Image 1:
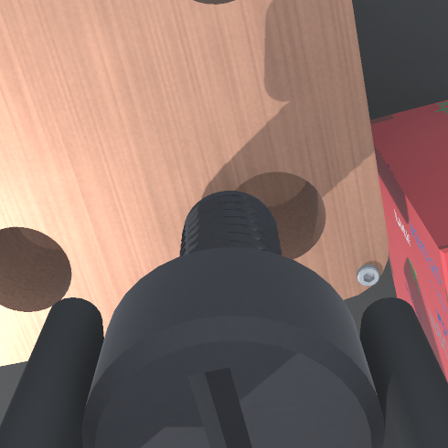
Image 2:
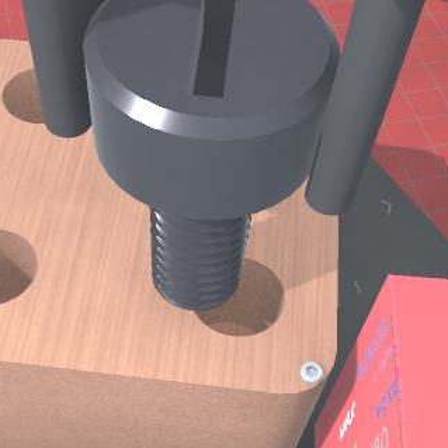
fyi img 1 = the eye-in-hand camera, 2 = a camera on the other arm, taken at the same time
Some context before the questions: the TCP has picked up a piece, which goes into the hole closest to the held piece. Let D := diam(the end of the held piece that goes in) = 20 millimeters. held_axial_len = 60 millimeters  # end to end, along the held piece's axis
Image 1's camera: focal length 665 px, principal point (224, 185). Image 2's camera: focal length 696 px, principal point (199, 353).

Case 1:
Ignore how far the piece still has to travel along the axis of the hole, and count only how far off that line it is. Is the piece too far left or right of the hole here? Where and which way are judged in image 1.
left
